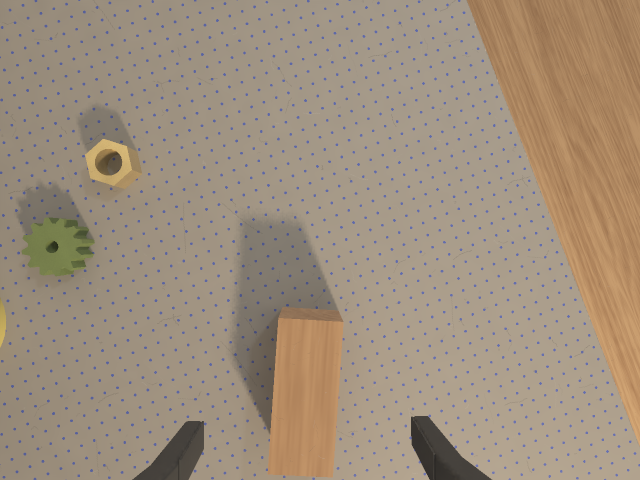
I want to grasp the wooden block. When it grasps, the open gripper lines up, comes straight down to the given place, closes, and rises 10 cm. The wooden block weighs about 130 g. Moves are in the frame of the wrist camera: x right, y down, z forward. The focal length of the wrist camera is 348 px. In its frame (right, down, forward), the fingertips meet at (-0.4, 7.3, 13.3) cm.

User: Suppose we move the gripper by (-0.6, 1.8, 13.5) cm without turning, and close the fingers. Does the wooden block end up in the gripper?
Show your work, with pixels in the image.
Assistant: Open fingertips: (254, 360) and (357, 358)
Their height above the table: 2.2 cm
Way in: clear.
The fingers overlap it by 2.0 cm from their tips.
Width at the pads: 4.6 cm
Once gripped, the pads press on it head-on.
Weight: about 130 g
Center of mass: (305, 385), 2.1 cm horizontally from the middle of where it's gripped
The pads can hold that.
Answer: Yes.
